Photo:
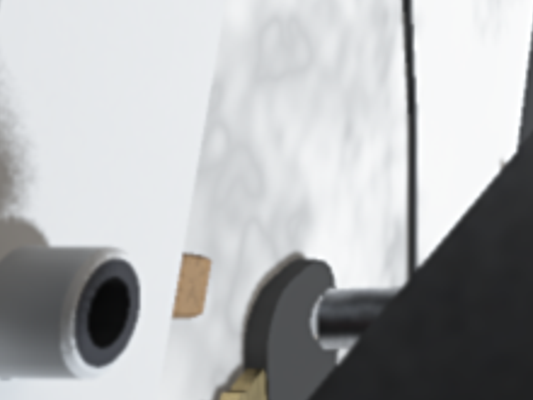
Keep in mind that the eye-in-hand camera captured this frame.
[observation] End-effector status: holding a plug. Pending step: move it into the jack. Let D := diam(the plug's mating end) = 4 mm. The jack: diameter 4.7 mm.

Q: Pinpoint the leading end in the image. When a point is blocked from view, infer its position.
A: (321, 318)
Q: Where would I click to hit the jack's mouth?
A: (108, 312)
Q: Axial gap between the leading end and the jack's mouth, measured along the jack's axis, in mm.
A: 13.8 mm
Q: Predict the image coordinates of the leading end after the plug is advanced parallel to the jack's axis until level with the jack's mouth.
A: (116, 315)
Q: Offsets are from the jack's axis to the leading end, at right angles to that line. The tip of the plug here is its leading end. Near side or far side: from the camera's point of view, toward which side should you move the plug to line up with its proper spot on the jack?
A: Near side
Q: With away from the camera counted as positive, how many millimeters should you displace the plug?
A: -1.0 mm
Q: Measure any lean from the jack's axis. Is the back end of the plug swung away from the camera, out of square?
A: No
